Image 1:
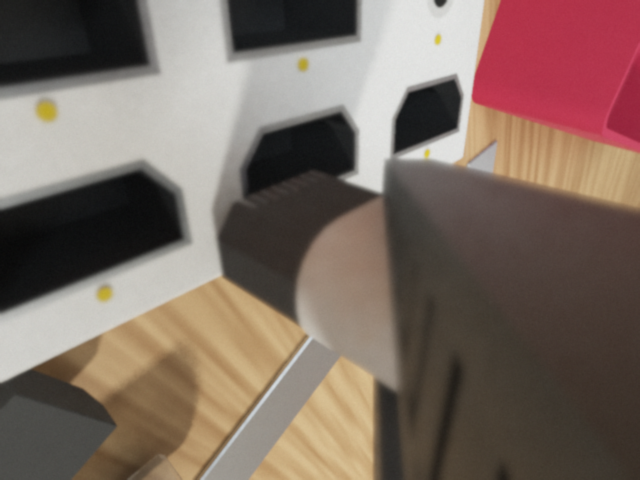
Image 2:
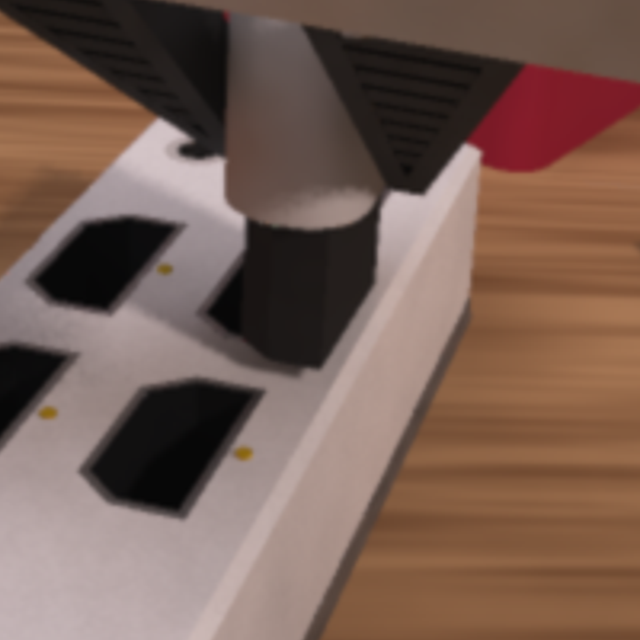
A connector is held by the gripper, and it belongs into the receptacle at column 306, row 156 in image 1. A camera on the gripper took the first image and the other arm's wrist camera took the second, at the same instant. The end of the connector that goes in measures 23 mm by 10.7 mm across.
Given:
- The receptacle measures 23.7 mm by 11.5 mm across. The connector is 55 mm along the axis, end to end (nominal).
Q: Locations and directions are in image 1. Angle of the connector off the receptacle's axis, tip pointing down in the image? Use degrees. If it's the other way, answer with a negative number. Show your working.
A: Tip at (277, 216)
20 mm back along its center line: (381, 263)
If it were straight, that would be at (377, 264)
The difference has a component of 2.7 px up in the image
At about 7.76 px/mm, that's 2.7 / 7.76 = 0.3 mm
Its back end leans asin(0.3 / 20) = 1° that way, so its tip points down in the image
So: 1
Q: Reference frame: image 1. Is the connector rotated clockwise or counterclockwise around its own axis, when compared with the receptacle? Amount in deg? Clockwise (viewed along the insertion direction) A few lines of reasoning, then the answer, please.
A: Across its tip, its midline runs from (274, 184) to (279, 246)
Matched to the receptacle, that would run from (274, 184) to (279, 246)
So it's rolled about 0°
So: 0°
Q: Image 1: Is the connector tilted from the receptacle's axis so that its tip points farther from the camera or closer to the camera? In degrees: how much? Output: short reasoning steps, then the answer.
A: Tip at (277, 216)
20 mm back along its center line: (381, 263)
If it were straight, that would be at (377, 264)
The difference has a component of 2.8 px farther from the camera
At about 4.1 px/mm, that's 2.8 / 4.1 = 0.7 mm
Its back end leans asin(0.7 / 20) = 2° that way, so its tip points closer to the camera
So: Closer, 2°
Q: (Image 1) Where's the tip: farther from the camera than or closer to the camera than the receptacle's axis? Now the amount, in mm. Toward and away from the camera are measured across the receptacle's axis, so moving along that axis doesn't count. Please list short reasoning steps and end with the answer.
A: Image 1: tip at (277, 216), receptacle at (306, 156)
Image 2: tip at (306, 318), receptacle at (271, 290)
Let g be the gap along the axis, d the offset away from image 1's camera, and s the offset downward in image 1
s ≈ 10.4 mm
In image 1 it looks -1.4 mm out along the axis: 0.72 g + 0.7 d - 0.07 s = -1.4
In image 2 it looks 4.2 mm across the axis (right is positive): 0.78 d + 0.63 s = 4.2
Solving: g = 2.0 mm, d = -3.0 mm
So: Closer, 3.0 mm
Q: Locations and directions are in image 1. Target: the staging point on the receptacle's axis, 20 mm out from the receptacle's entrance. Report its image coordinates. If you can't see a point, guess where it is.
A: (408, 191)
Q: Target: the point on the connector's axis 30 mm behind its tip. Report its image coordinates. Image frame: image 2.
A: (318, 80)
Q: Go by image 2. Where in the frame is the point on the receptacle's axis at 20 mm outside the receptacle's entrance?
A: (275, 142)
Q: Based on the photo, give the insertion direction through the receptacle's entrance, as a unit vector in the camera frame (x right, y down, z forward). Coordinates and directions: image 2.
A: [-0.04, 0.88, 0.47]
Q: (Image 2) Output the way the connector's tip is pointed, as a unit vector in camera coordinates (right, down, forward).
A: [-0.05, 0.90, 0.44]
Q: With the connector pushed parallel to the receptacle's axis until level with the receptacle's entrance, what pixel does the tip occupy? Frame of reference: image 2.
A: (305, 332)
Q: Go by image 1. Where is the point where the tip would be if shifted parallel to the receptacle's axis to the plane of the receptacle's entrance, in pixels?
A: (269, 212)
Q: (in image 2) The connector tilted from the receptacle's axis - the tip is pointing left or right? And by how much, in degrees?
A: Left, 1°
